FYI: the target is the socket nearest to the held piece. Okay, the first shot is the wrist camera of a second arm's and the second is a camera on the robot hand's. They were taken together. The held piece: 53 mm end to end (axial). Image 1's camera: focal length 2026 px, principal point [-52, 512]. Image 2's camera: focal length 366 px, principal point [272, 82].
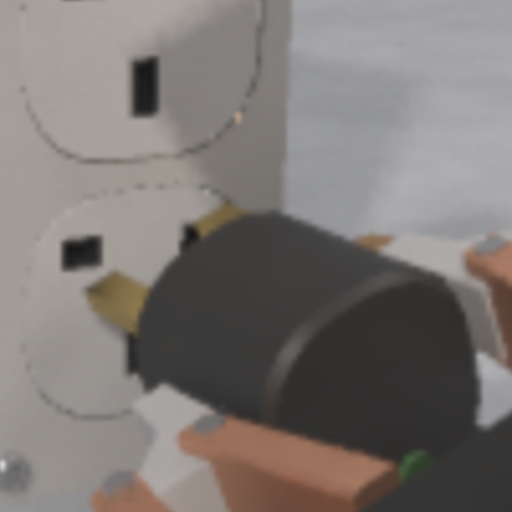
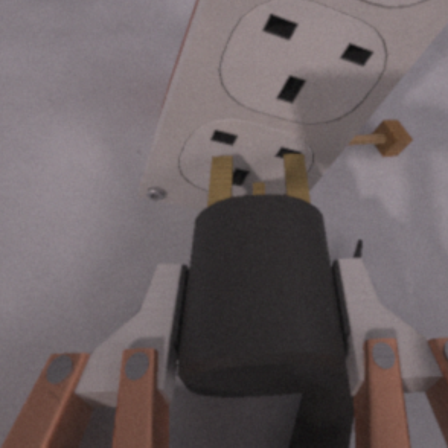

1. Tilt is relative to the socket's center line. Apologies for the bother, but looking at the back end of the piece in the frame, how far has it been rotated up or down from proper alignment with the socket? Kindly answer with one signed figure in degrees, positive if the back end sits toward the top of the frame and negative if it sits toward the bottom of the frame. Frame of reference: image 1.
-2°
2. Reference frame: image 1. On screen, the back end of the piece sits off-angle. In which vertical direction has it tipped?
Down
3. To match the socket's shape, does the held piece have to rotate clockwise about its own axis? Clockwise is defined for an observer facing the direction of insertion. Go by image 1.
yes
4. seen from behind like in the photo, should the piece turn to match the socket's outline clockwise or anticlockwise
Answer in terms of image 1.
clockwise
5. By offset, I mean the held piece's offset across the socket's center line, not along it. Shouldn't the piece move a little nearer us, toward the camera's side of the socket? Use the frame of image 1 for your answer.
Yes
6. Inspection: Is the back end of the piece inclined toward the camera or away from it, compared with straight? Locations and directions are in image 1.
The back end is inclined 3° away from the camera.
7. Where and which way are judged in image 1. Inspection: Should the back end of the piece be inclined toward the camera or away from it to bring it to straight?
The back end should be inclined 3° toward the camera.
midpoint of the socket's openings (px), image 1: [141, 302]
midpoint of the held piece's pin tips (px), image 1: [174, 304]
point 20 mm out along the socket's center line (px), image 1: [207, 332]
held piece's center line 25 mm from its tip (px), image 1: [263, 350]
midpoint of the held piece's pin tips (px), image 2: [258, 175]
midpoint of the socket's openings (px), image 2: [246, 164]
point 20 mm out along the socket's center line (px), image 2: [245, 219]
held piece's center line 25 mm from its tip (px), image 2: [260, 252]
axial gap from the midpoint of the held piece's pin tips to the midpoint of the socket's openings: 0.003 m
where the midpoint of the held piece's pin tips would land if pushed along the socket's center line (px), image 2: [258, 167]
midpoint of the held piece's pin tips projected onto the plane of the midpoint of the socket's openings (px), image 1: [164, 299]
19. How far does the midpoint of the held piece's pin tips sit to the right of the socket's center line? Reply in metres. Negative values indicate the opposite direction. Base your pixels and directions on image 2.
+0.004
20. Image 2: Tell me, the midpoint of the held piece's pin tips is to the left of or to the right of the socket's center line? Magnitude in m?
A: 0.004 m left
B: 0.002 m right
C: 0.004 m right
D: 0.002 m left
C
